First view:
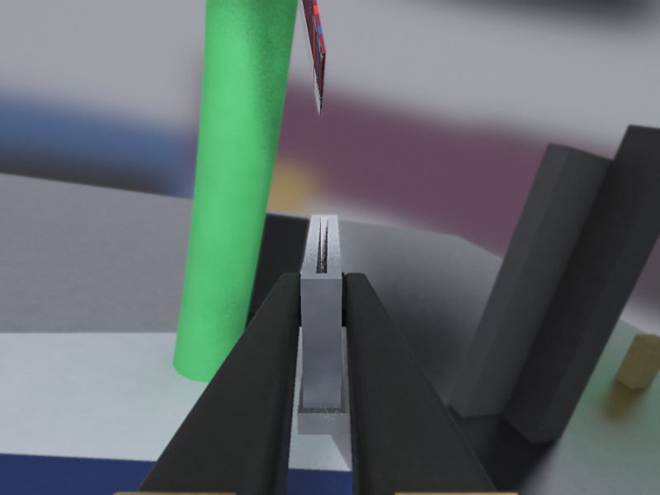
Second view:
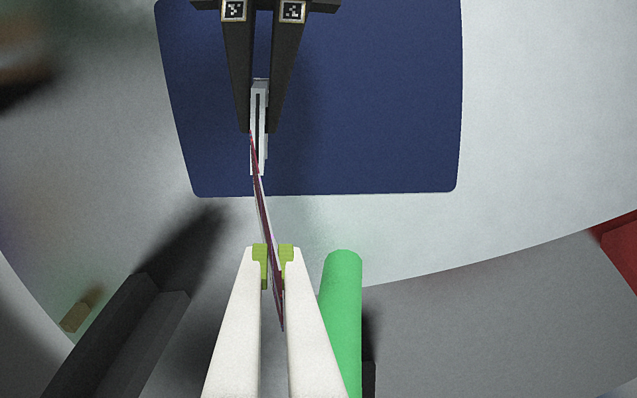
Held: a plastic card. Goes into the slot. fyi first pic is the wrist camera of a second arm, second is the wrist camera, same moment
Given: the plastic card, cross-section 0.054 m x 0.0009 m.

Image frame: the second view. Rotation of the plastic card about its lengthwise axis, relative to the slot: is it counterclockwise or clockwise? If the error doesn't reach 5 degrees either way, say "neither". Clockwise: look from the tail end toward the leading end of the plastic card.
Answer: neither
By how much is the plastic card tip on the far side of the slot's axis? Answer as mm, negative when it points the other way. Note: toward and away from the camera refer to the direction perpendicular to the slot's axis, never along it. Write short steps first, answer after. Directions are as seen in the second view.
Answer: The second view: leading end at (252, 169), slot at (257, 133)
The first view: leading end at (321, 91), slot at (323, 239)
Let g be the gap along the axis, d the offset away from the second view's camera, and s the offset to the right in the second view
s ≈ 1.8 mm
In the second view it looks 20.6 mm out along the axis: 0.3 g + 0.95 d - 0.01 s = 20.6
In the first view it looks 42.5 mm out along the axis: 0.96 g + 0.28 d + 0.06 s = 42.5
Solving: g = 41.7 mm, d = 8.5 mm
So: +8.5
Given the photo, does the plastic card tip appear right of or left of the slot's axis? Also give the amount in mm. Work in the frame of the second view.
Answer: right, 1.8 mm
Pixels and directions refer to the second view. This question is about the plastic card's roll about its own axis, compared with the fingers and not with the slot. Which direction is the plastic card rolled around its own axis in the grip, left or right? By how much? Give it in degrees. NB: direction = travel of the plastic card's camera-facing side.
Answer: left, 2 degrees
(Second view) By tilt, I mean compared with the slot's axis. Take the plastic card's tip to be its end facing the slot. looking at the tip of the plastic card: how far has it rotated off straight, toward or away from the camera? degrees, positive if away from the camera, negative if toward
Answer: -13°
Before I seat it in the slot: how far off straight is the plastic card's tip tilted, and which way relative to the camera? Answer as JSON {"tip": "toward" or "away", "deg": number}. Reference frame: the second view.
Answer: {"tip": "toward", "deg": 13}
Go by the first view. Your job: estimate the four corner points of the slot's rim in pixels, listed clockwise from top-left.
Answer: (320, 217), (328, 217), (327, 273), (315, 273)
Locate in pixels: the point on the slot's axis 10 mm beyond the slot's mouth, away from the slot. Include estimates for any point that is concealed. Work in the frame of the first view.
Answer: (323, 206)
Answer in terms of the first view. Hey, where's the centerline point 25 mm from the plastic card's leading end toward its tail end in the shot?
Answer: (305, 4)
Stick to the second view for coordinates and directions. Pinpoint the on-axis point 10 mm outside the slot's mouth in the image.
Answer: (256, 138)
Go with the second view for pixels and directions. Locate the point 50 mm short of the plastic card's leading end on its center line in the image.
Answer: (266, 237)
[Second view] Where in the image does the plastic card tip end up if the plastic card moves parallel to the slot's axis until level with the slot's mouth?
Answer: (257, 145)
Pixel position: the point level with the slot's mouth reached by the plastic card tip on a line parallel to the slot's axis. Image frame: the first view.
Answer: (322, 231)
